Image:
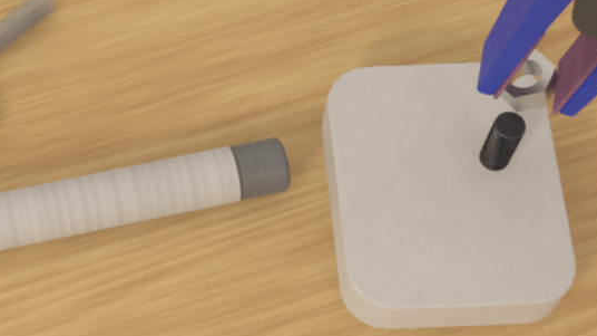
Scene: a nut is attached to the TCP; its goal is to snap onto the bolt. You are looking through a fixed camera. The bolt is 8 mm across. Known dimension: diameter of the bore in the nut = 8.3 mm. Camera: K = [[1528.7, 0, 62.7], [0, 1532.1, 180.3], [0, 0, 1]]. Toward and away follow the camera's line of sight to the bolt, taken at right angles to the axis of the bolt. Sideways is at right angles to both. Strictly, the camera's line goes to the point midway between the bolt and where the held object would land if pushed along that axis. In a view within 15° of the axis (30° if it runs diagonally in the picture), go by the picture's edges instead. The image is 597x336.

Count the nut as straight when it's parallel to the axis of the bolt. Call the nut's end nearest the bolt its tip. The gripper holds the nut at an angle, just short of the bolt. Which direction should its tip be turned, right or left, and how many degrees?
Left, 20 degrees

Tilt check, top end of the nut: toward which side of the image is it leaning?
Left

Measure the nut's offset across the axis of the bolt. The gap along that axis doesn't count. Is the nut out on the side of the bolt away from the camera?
Yes

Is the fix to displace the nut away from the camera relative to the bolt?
No

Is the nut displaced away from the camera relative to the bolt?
Yes
